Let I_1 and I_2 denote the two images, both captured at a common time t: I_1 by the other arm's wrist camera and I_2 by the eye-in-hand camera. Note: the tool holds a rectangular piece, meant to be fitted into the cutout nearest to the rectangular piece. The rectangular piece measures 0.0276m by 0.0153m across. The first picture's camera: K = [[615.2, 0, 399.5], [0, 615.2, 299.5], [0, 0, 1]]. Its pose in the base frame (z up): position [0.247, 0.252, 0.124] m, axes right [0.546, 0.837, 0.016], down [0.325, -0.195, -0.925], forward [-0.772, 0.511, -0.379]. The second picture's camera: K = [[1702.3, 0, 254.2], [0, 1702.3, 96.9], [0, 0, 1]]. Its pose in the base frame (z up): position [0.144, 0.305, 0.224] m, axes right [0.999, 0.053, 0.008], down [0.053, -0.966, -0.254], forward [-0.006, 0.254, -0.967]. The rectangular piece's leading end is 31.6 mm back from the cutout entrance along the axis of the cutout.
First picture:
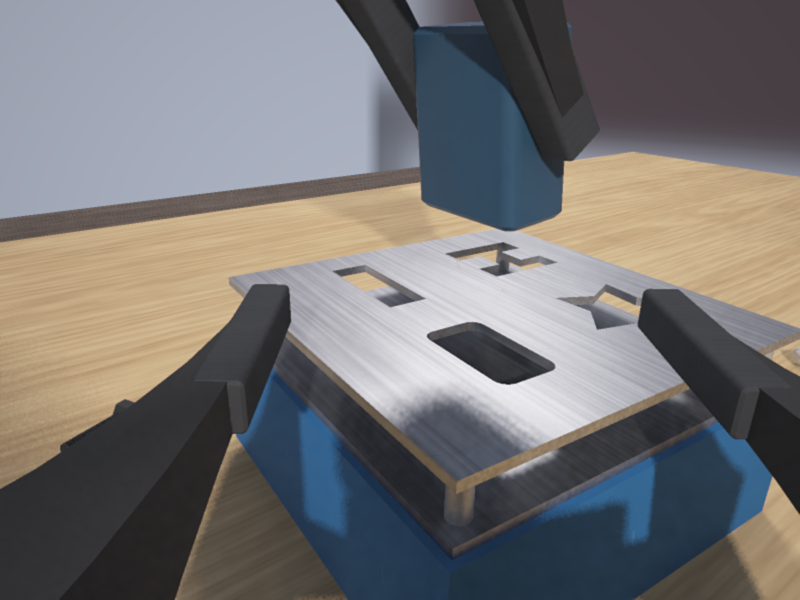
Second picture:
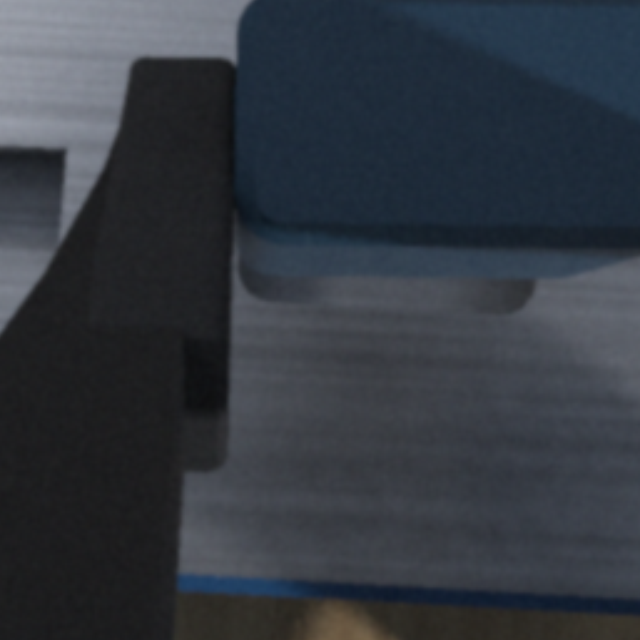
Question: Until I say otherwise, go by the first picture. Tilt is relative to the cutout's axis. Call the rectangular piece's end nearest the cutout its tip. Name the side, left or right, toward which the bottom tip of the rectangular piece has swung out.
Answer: right
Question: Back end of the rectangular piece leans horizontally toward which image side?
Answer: Left
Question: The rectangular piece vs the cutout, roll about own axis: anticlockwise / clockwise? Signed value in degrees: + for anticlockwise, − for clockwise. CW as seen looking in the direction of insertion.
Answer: 2
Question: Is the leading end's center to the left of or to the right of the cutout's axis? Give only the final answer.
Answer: left
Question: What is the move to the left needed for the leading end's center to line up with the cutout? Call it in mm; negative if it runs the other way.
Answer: -2.2
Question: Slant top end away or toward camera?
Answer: away
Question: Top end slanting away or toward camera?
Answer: toward
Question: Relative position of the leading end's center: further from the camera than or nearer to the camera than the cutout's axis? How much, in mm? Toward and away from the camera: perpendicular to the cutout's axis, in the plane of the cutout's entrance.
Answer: 1.1 mm nearer
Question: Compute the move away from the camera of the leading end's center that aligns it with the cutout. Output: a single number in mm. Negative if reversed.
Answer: 1.1
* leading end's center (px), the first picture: (487, 210)
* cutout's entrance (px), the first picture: (488, 350)
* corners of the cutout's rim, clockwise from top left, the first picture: (420, 334), (475, 319), (562, 367), (504, 388)
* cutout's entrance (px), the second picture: (388, 223)
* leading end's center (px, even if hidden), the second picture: (413, 179)
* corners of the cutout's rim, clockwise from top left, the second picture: (245, 133), (537, 148), (536, 316), (235, 300)
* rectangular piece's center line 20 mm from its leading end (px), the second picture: (443, 145)
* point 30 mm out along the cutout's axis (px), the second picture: (420, 154)
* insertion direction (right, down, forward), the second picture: [-0.01, 0.25, 0.97]
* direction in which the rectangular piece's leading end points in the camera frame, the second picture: [-0.01, 0.16, 0.99]
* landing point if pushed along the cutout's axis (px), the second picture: (381, 247)
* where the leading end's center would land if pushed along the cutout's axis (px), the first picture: (477, 351)
